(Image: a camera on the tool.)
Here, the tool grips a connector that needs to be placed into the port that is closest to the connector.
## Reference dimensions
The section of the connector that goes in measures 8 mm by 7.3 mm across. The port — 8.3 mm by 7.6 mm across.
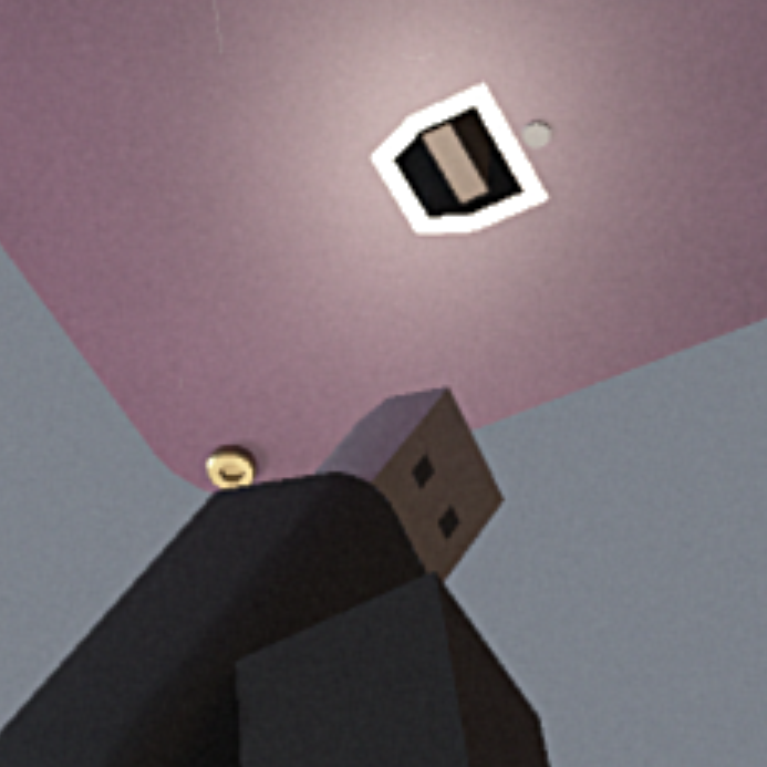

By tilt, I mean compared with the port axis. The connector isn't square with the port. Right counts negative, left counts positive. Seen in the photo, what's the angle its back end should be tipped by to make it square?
-24°

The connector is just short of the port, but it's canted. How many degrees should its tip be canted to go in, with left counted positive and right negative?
+24°

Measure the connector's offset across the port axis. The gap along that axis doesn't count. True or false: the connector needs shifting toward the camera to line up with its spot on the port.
False

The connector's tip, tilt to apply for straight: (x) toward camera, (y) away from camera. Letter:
y

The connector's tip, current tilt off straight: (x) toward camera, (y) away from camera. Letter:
x
